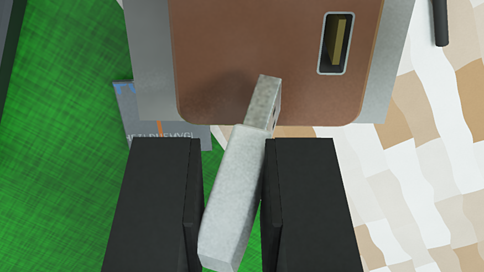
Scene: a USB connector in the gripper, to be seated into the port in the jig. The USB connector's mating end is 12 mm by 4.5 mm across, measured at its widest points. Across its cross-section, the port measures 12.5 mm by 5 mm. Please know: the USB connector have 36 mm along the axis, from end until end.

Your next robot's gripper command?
Tilt the USB connector's tail end 23° right and 22° towards the camera, pivoting on its leading end. Move the USB connector 14.4 mm right and 5.2 mm towards the camera. Then guide it straight in.
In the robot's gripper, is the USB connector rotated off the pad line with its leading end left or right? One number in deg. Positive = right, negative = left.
+17
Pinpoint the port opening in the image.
(335, 44)
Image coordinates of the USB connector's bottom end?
(270, 92)
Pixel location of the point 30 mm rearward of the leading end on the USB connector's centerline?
(225, 233)
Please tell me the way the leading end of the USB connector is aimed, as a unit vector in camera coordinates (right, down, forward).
[0.30, -0.86, 0.41]
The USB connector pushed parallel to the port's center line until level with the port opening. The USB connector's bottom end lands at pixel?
(269, 84)
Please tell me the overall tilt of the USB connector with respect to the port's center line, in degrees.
32°
